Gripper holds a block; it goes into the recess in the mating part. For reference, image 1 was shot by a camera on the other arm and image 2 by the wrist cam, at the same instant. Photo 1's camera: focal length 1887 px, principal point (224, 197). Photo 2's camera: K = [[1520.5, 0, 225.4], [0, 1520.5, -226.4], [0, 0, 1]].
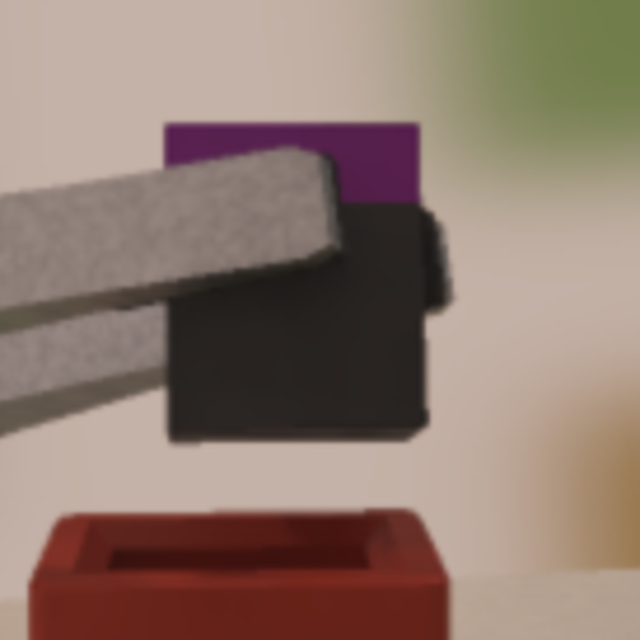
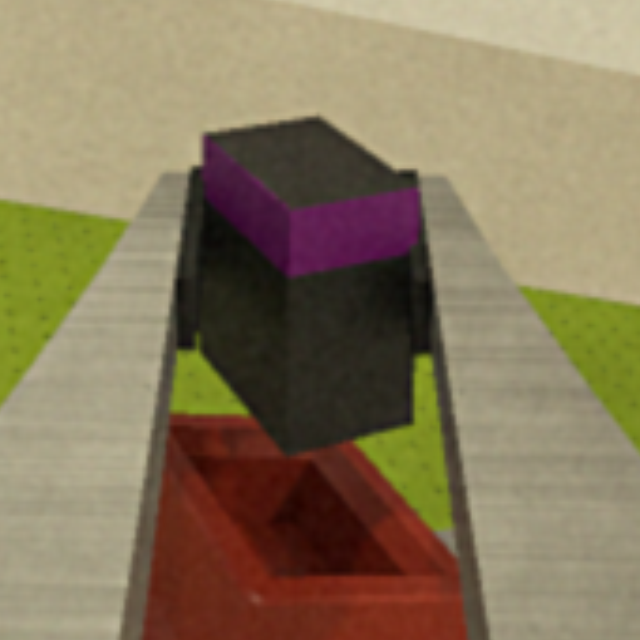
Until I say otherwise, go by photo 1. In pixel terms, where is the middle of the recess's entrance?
(238, 542)
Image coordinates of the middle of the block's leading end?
(293, 436)
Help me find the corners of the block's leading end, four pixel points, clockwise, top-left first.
(165, 430), (429, 427), (409, 441), (168, 443)
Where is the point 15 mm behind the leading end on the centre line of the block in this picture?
(289, 218)
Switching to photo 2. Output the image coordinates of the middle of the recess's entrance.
(299, 496)
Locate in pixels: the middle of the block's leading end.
(302, 388)
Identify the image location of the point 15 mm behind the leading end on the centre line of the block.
(304, 220)
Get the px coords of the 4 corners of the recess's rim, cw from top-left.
(191, 436), (316, 440), (417, 561), (279, 563)
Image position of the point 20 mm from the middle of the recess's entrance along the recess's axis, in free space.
(357, 264)
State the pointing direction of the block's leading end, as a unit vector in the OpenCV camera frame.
[-0.01, 0.99, 0.13]
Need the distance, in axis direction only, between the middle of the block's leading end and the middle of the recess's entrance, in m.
0.0073
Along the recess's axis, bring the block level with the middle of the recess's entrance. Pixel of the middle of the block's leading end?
(281, 470)
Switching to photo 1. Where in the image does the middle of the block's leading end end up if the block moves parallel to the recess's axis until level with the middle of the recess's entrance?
(294, 542)
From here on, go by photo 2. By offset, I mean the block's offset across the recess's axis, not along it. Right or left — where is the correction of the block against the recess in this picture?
Right
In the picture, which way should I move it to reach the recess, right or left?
right
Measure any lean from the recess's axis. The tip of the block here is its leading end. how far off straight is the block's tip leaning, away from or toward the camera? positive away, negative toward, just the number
+8°
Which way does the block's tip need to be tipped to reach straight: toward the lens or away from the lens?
Toward the lens, by 8°.
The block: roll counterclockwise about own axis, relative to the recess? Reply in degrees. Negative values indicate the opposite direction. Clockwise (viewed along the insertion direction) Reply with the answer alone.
1
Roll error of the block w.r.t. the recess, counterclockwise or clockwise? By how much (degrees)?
1° counterclockwise
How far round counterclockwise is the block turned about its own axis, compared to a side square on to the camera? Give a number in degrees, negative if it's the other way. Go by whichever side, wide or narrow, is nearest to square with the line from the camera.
27
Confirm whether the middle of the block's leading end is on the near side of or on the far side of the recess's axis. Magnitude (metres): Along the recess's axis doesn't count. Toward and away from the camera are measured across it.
0.0033 m to the far side
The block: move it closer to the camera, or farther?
Closer
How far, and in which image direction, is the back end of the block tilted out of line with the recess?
12° to the left
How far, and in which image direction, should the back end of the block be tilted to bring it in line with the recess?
12° to the right
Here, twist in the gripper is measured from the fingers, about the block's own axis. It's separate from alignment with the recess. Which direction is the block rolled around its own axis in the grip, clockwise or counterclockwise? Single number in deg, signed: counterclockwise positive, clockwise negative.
27
